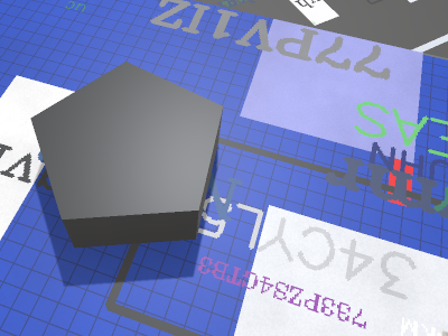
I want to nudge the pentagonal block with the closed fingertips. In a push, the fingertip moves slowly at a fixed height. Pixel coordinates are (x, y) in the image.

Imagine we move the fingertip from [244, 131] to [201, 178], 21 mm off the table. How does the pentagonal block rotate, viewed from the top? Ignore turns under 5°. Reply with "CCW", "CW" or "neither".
CW
